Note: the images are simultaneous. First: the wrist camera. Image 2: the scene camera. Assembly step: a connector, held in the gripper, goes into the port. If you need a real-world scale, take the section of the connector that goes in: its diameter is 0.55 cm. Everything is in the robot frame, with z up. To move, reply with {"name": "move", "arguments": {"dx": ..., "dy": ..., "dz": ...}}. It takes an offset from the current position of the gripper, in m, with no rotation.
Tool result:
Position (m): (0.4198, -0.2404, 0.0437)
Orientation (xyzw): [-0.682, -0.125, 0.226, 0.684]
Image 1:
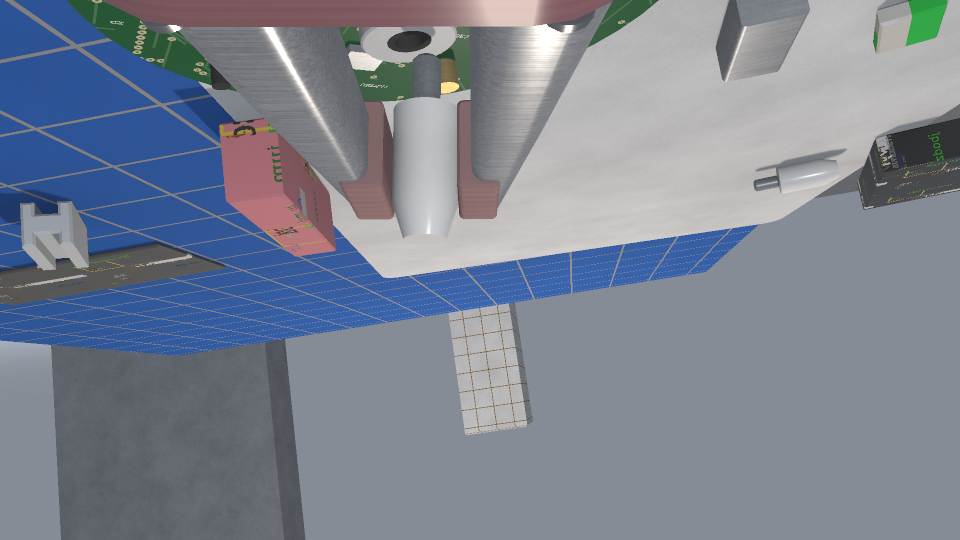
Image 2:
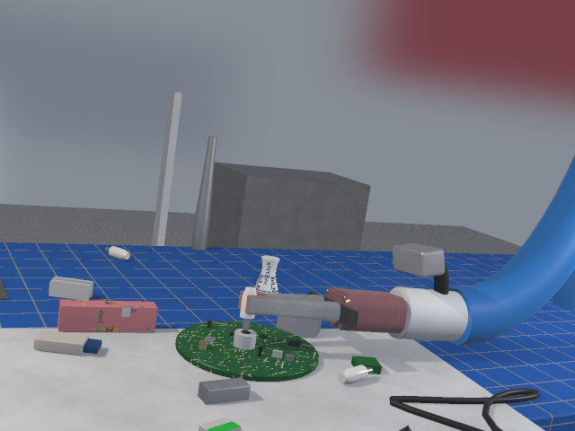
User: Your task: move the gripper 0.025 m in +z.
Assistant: {"name": "move", "arguments": {"dx": 0.0000, "dy": 0.0000, "dz": 0.0250}}
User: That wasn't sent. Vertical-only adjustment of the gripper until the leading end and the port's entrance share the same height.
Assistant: {"name": "move", "arguments": {"dx": 0.0000, "dy": 0.0000, "dz": -0.0028}}
